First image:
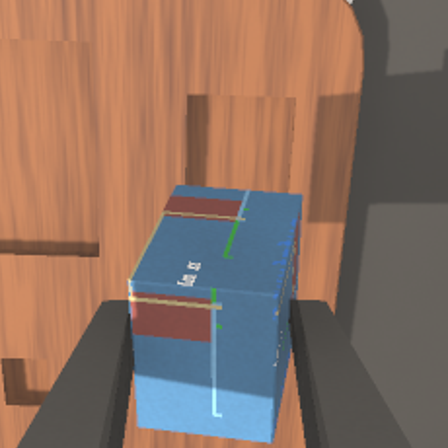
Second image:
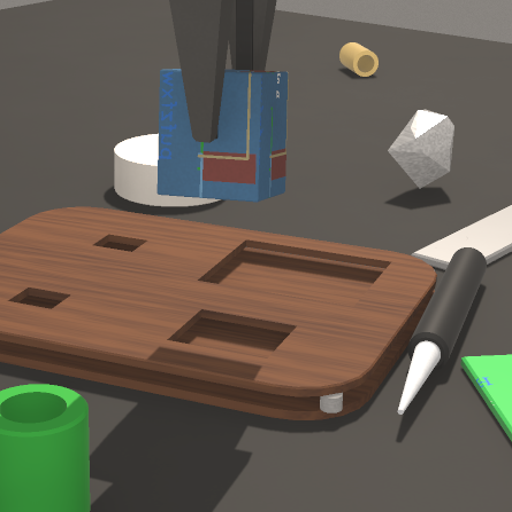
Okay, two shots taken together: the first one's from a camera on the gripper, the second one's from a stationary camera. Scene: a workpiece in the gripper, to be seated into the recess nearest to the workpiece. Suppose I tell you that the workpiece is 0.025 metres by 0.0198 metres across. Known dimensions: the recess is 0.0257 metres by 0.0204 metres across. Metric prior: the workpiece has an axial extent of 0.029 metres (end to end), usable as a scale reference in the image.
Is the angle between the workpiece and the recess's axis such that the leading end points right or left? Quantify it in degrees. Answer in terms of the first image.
Right, 10.8 degrees
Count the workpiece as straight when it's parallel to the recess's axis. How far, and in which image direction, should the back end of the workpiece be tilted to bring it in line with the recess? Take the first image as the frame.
10.8° to the right
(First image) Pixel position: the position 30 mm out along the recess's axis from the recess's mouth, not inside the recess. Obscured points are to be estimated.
(242, 227)
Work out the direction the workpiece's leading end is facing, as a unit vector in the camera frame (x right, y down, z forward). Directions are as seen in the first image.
[0.18, -0.54, 0.82]
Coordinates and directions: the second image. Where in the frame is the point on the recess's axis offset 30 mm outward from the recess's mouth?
(234, 215)
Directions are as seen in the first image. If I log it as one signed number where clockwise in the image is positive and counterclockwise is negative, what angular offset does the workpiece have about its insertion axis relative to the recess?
-1.9°
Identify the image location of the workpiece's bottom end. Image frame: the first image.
(238, 258)
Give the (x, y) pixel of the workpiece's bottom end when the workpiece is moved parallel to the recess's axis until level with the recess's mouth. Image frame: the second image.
(220, 329)
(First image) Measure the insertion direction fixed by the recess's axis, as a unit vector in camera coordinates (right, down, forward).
[0.00, -0.51, 0.86]
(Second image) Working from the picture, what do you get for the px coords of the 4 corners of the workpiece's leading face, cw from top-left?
(157, 194), (189, 186), (285, 193), (257, 202)
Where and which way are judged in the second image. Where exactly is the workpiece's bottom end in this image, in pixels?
(222, 194)
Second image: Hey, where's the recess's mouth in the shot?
(232, 332)
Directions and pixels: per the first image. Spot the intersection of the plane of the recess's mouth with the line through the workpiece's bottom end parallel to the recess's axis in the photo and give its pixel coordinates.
(234, 177)
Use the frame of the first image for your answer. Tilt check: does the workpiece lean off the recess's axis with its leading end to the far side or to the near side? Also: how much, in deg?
Near side, 2.3 degrees
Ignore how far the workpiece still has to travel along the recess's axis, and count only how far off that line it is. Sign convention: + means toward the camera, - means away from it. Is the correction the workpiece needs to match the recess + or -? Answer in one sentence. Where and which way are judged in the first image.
The correction is +.
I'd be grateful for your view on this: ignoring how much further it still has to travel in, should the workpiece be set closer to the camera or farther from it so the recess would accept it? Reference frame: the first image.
closer
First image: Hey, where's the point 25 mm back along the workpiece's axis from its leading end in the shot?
(209, 347)
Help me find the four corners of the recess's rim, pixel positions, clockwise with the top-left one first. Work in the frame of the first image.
(186, 94), (296, 97), (286, 223), (184, 219)
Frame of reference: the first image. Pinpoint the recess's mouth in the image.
(238, 161)
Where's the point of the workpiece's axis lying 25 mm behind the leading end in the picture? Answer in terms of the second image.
(224, 89)
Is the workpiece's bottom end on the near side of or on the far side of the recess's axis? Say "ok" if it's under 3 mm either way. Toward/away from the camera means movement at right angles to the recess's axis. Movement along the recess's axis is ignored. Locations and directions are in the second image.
ok
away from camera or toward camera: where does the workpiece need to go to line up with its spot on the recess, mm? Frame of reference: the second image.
toward camera, 1.9 mm
